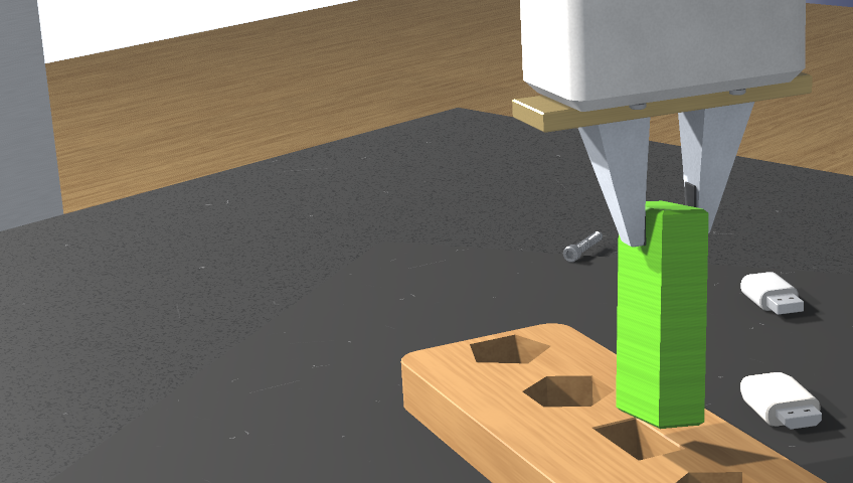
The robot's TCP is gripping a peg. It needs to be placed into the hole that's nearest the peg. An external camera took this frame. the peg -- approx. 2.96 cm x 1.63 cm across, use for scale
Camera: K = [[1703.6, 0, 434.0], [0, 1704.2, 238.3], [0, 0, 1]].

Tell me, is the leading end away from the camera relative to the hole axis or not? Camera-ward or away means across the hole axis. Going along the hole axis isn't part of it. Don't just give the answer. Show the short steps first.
Leading end at [659, 418], hole at [637, 437]
Gap along the axis ≈ 11.9 mm
Pushed straight in, it lands at [659, 451]
Its miss has a component of 14.0 px toward the camera
Scale that way ≈ 1.26 px/mm
Offset = 14.0 / 1.26 = 11.1 mm
Answer: no
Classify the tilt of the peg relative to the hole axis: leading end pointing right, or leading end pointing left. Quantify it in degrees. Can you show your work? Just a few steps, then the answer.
Leading end at [659, 418]
50 mm back along its center line: [661, 264]
If it were straight, that would be at [656, 271]
The difference has a component of 5.7 px right
At about 3.18 px/mm, that's 5.7 / 3.18 = 1.8 mm
Its upper end leans asin(1.8 / 50) = 2° that way, so its leading end points left
Answer: 2° left
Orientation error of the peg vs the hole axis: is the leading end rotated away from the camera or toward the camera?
toward
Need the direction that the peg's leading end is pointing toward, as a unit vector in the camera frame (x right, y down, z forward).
[0.00, 0.99, 0.12]
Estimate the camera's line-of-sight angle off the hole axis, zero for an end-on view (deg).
66
